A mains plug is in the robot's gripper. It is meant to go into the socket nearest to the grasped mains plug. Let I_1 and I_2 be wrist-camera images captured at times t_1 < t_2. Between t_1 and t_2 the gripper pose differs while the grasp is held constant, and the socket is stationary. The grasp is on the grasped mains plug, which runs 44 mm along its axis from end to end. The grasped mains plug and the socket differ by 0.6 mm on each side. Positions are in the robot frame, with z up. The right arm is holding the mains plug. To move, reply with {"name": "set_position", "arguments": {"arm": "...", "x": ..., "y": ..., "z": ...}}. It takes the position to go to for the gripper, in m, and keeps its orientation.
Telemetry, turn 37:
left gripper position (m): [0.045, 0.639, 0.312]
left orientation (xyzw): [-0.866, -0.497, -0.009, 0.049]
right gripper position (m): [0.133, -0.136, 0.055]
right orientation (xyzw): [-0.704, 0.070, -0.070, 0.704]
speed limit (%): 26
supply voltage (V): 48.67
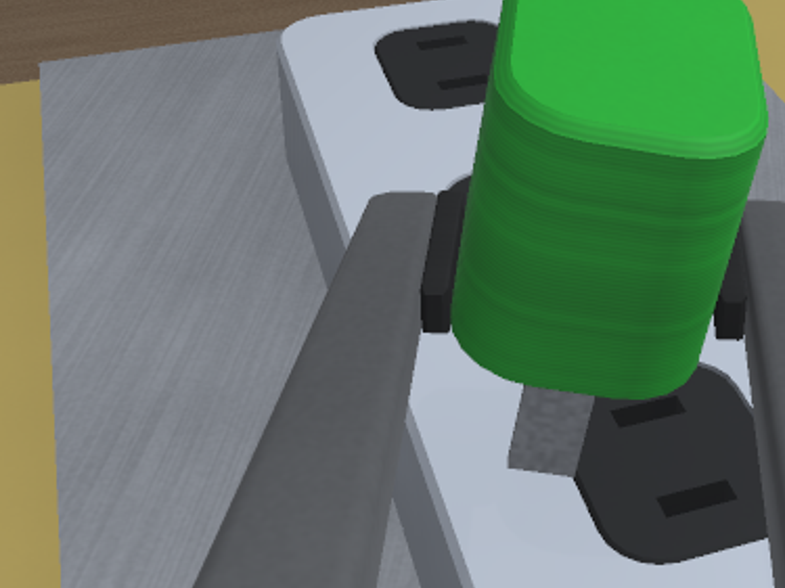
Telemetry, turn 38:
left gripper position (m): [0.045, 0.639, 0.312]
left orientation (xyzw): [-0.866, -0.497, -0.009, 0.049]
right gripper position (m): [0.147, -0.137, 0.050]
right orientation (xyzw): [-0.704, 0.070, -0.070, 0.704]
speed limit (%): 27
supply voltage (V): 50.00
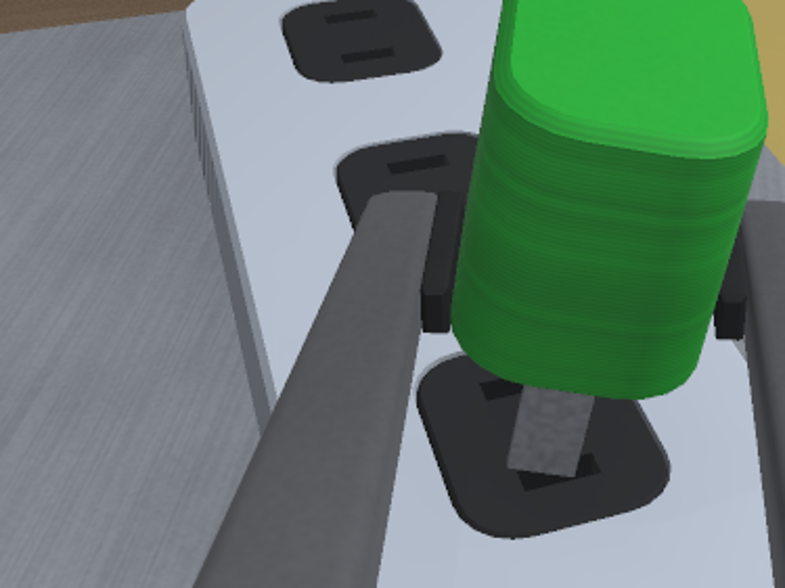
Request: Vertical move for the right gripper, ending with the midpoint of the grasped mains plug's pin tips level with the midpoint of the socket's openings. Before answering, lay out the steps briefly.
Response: Now at [0.147, -0.137, 0.050]
Move by [0.000, 0.000, -0.001]
x: 0.147 + 0.000 = 0.147
y: -0.137 + 0.000 = -0.137
z: 0.050 - 0.001 = 0.049
So: {"name": "set_position", "arguments": {"arm": "right", "x": 0.147, "y": -0.137, "z": 0.049}}
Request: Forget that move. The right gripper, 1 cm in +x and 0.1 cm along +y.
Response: {"name": "set_position", "arguments": {"arm": "right", "x": 0.157, "y": -0.136, "z": 0.050}}
